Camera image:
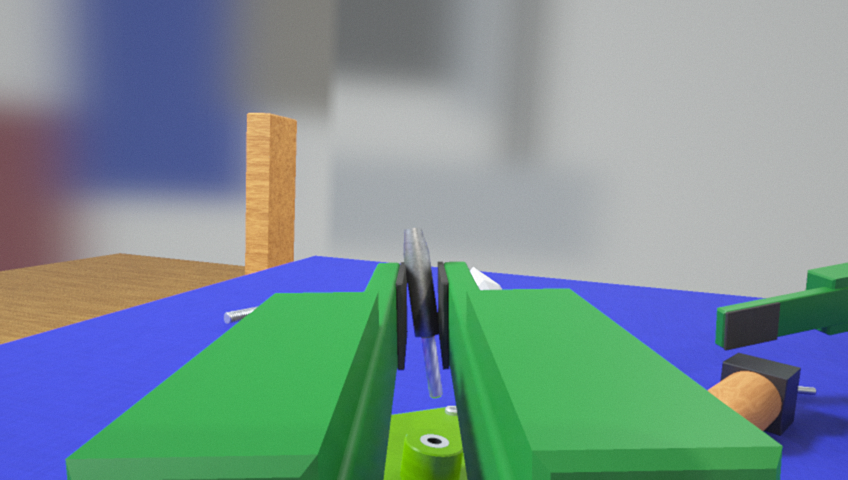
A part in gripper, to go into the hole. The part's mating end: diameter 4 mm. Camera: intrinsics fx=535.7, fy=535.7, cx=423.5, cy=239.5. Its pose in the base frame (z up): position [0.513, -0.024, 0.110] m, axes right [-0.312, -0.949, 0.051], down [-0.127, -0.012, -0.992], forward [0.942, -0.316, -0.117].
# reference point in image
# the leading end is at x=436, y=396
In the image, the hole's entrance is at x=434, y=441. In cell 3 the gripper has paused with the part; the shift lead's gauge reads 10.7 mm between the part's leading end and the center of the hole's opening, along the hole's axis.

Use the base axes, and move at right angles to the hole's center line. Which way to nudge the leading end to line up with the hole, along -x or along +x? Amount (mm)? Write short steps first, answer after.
Move right ≈ 1.2 mm, along [-0.39, -0.92, -0.08]
Move to the far side ≈ -5.1 mm, along [0.92, -0.38, -0.06]
x: 1.2 × -0.39 + -5.1 × 0.92 = -5.2 mm
Answer: 5.2 mm -x
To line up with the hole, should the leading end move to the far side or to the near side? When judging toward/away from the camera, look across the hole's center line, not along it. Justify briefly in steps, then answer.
Leading end at x=436, y=396, hole at x=434, y=441
Gap along the axis ≈ 10.7 mm
Pushed straight in, it lands at x=431, y=432
Its miss has a component of 7.6 px to the far side
Scale that way ≈ 1.49 px/mm
Offset = 7.6 / 1.49 = 5.1 mm
Answer: near side
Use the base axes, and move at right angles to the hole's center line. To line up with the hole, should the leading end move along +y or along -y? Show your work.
Move right ≈ 1.2 mm, along [-0.39, -0.92, -0.08]
Move to the far side ≈ -5.1 mm, along [0.92, -0.38, -0.06]
y: 1.2 × -0.92 + -5.1 × -0.38 = 0.8 mm
Answer: +y
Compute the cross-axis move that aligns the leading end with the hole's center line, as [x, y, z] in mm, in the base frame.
[-5.1, 0.9, 0.2]
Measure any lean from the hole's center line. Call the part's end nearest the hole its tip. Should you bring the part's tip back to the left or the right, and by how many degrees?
The left, 16°
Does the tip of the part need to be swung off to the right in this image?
No.
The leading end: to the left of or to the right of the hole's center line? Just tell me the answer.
left
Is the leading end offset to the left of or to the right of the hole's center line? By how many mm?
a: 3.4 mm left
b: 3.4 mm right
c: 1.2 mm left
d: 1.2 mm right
c
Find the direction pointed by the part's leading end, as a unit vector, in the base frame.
[-0.16, -0.15, -0.98]
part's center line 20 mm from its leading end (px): x=426, y=327
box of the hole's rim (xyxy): [426, 437, 442, 444]
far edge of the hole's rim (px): x=434, y=437
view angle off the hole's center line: 66°
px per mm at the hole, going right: 3.6
